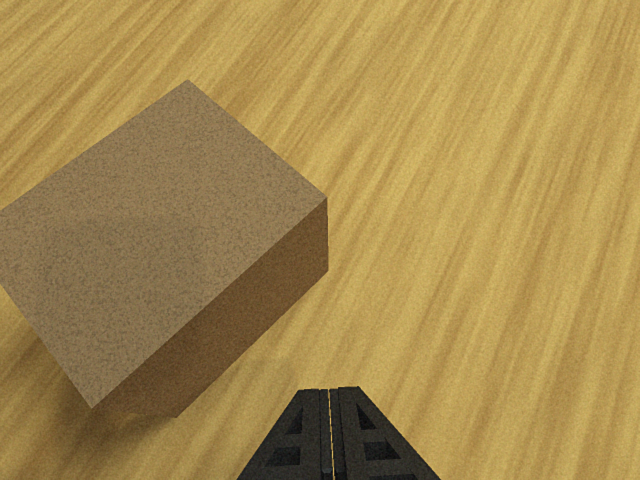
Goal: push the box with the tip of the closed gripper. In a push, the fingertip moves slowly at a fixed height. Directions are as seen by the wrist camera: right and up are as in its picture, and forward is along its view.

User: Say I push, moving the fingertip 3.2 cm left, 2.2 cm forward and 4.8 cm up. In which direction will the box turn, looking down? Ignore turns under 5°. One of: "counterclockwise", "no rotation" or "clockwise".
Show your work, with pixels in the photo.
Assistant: The push goes from [329, 410] to [216, 213].
In the photo, it goes mostly up.
The center of mass is at [181, 256]. Projected to the push's height, it's at [159, 229].
The push's line passes right of the center of mass.
Pushing up, right of the center of mass, turns it counterclockwise.
Answer: counterclockwise

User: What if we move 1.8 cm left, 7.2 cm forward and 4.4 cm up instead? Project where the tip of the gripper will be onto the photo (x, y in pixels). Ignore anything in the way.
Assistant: [280, 230]

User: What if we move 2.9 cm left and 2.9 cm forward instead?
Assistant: [230, 372]

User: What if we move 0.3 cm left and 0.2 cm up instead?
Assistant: [318, 400]

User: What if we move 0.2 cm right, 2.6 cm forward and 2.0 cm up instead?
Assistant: [333, 309]

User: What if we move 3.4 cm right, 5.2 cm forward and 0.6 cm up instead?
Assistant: [423, 336]

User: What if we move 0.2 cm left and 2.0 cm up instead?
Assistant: [321, 326]
